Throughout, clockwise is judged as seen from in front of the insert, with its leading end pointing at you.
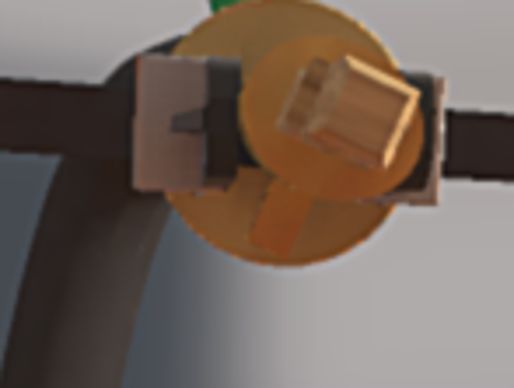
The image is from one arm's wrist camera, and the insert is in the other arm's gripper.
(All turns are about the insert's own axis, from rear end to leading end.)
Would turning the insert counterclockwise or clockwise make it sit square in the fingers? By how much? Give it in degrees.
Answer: 21 degrees counterclockwise

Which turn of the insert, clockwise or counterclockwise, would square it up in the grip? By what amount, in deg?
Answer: 21 degrees counterclockwise
